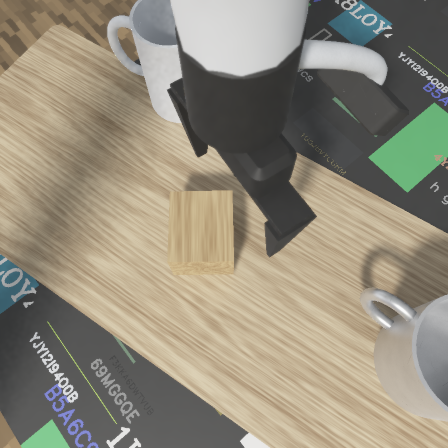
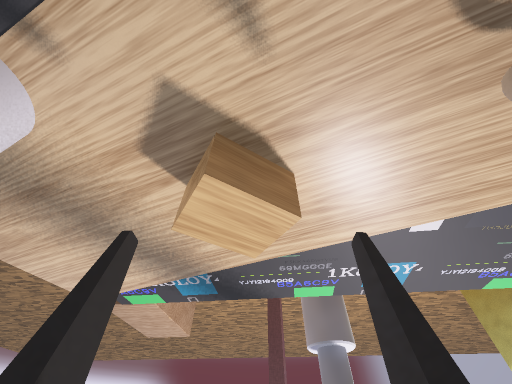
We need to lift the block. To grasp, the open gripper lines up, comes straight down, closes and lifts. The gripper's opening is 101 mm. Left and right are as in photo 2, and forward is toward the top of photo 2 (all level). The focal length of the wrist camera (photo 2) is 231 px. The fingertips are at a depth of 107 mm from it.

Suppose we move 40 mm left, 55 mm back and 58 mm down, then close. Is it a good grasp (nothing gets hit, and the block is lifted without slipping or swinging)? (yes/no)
no
